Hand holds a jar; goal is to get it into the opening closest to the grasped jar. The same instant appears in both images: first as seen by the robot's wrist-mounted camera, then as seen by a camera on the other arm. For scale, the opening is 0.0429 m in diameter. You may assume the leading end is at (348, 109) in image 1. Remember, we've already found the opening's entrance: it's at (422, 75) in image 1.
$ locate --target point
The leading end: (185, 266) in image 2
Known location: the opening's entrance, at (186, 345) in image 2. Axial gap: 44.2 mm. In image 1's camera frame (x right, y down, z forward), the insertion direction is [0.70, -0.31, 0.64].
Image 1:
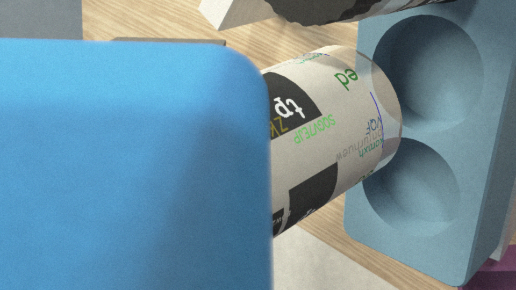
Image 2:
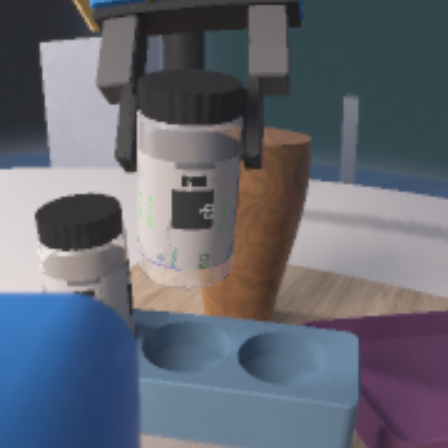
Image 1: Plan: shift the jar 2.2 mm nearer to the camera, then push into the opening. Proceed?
Not yet. Swing the jar's rear end 2 degrees toward the top of the picture and 6 degrees nearer to the camera, pivoting on its leading end. Then make that move, and slide it straight in.
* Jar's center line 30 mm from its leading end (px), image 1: (277, 144)
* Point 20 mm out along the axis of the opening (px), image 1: (394, 88)
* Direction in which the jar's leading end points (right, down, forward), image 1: [0.74, -0.37, 0.56]
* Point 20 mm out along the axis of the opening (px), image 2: (185, 310)
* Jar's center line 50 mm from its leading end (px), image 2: (188, 161)
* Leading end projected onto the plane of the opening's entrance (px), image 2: (188, 347)
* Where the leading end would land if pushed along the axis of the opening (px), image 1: (417, 78)
